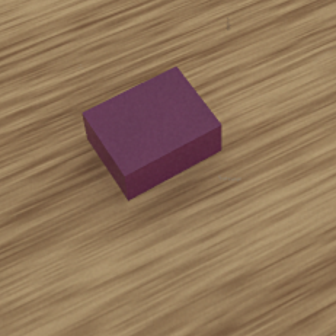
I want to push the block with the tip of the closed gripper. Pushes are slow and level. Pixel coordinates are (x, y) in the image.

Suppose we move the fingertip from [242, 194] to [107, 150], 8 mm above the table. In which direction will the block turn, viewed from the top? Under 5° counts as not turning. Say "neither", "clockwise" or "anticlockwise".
clockwise
